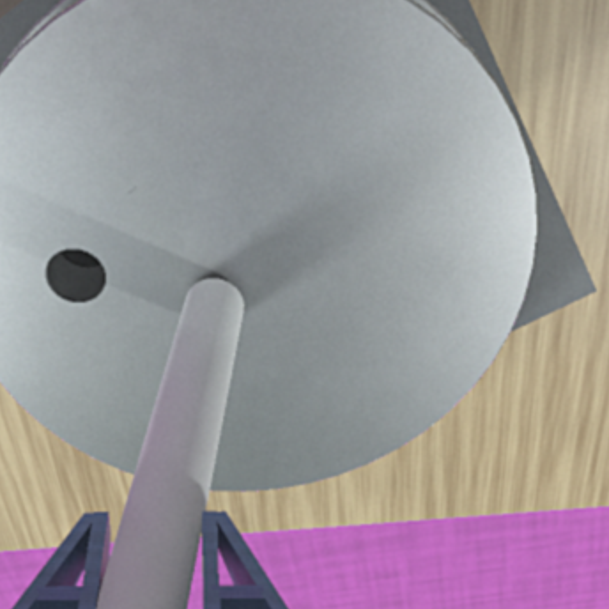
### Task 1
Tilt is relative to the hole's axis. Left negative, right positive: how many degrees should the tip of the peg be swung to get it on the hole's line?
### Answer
-6°

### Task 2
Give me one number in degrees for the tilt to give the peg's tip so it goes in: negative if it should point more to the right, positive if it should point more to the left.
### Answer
+6°

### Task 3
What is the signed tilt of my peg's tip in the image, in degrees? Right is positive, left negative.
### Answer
6°

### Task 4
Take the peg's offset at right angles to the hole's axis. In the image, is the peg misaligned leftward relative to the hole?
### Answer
No

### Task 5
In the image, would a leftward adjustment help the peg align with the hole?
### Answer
Yes
